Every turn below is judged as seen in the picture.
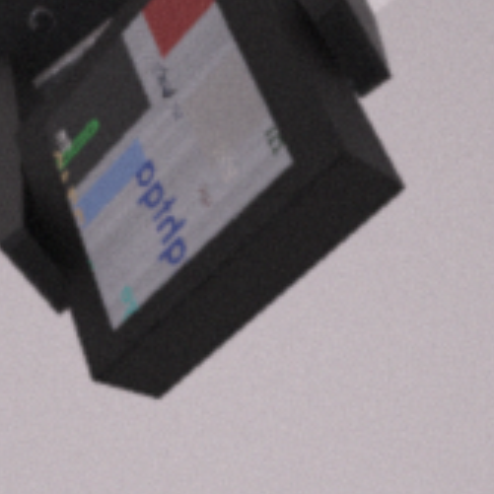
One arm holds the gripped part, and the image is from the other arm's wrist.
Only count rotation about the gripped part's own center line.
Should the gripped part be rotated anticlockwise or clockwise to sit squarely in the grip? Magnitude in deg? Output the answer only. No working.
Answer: clockwise, 16.6°

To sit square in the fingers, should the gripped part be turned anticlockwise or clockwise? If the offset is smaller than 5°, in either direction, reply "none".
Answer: clockwise
